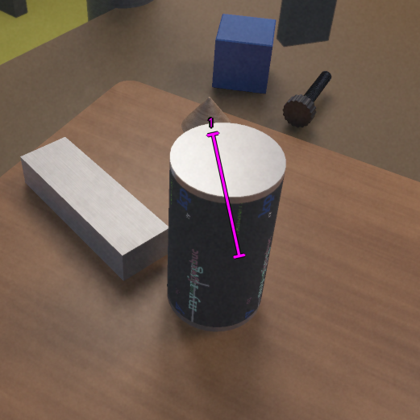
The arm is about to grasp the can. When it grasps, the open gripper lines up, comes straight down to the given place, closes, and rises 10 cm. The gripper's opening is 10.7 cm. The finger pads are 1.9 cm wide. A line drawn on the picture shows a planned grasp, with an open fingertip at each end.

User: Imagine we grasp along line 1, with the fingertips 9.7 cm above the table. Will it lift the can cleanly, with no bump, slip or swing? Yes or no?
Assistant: Yes
